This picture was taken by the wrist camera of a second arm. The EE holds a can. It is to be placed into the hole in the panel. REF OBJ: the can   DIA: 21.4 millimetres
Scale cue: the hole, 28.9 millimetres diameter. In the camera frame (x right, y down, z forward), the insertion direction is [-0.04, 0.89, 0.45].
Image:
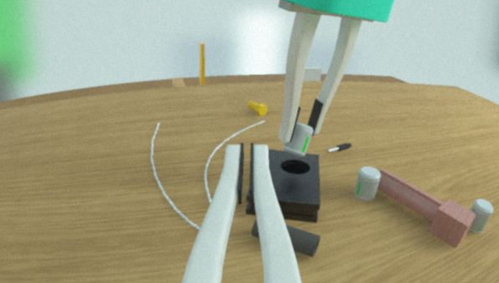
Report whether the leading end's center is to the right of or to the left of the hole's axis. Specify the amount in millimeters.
Left, 4 mm

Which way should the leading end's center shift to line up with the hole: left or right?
Right

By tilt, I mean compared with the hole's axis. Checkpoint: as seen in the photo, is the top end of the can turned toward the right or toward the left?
right

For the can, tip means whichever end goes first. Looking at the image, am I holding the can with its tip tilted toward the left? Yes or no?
Yes

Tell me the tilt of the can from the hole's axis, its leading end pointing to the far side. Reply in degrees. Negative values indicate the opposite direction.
-26

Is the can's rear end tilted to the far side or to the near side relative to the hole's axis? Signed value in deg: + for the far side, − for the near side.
26

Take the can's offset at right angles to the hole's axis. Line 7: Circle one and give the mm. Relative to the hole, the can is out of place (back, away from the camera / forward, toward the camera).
Forward, toward the camera, 8 mm

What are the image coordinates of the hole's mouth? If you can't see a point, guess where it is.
x=295, y=166

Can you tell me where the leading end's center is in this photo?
x=292, y=153

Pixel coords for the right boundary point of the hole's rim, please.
x=310, y=168

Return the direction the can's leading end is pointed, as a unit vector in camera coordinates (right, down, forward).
[-0.33, 0.94, 0.05]

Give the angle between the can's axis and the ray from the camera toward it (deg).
89°

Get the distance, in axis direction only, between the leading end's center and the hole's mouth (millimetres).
17 mm

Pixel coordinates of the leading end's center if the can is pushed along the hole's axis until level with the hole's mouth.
x=291, y=170
